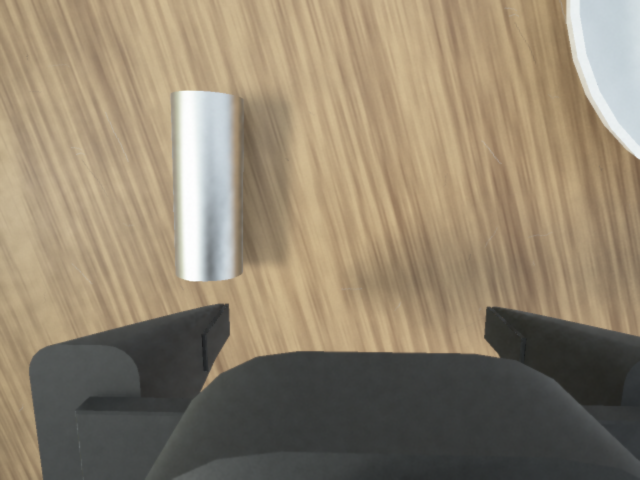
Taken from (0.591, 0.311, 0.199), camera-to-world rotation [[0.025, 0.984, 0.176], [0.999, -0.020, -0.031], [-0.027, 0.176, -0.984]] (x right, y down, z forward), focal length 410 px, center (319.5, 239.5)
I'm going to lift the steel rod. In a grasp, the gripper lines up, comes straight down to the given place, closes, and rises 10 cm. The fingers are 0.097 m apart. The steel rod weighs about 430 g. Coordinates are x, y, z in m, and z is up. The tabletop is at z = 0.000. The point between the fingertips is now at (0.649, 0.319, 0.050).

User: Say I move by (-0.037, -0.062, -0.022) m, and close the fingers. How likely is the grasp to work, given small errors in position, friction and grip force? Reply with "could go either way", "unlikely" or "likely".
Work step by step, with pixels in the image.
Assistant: Open fingertips: (92, 218) and (319, 220)
Their height above the table: 0.027 m
Way in: clear.
The fingers overlap it by 0.003 m from their tips.
They meet a corner or a slope.
That's too steep for friction to hold.
Answer: unlikely

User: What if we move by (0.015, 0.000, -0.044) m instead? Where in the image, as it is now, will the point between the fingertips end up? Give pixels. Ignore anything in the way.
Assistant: (351, 316)

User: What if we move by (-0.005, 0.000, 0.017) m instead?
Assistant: (359, 325)

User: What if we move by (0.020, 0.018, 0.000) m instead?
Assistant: (402, 368)

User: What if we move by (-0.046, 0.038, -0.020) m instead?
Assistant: (446, 193)

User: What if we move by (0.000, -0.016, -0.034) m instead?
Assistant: (317, 294)
